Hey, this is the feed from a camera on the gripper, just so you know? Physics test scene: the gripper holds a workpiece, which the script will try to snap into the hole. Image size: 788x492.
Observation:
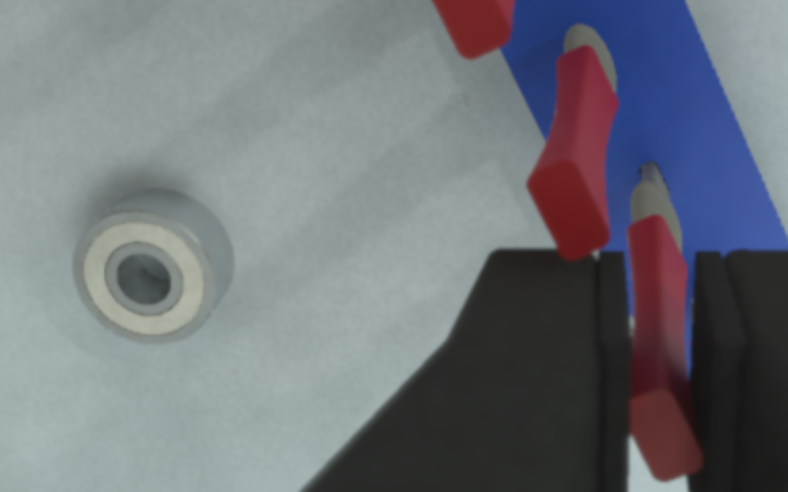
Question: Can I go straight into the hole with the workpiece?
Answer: Yes. It's lined up and straight, so guide it straight in.
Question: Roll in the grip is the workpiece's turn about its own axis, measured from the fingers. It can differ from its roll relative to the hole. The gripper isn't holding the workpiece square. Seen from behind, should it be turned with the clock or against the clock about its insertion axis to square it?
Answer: It should be turned with the clock.
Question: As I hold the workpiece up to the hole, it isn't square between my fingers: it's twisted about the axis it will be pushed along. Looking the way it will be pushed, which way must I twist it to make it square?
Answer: Clockwise
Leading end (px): (655, 181)
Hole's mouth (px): (654, 181)
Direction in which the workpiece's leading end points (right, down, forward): [0.05, -0.43, 0.90]
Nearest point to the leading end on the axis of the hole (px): (654, 181)
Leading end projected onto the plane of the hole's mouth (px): (655, 181)
